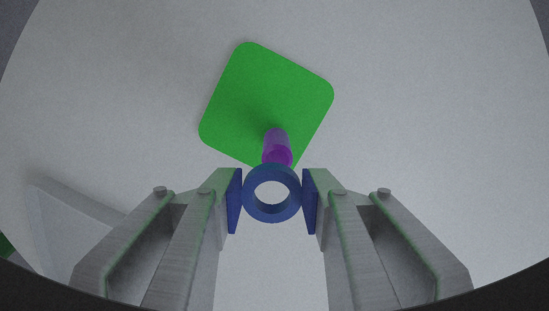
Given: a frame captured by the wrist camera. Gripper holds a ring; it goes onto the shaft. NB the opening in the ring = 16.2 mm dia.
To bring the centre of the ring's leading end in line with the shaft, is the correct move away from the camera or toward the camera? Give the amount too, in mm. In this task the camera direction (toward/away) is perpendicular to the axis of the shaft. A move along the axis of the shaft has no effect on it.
toward, 9 mm

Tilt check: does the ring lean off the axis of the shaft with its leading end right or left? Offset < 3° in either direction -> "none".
none

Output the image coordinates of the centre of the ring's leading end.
(271, 188)

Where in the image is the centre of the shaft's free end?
(277, 160)

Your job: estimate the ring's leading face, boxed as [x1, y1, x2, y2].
[243, 162, 300, 213]

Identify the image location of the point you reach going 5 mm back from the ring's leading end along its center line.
(271, 194)

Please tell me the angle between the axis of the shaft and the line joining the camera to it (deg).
21.4°

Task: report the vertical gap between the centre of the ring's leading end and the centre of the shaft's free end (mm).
12 mm

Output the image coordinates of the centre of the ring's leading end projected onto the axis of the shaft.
(277, 170)

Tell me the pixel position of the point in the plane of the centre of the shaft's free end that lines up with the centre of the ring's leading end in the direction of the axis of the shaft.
(272, 177)
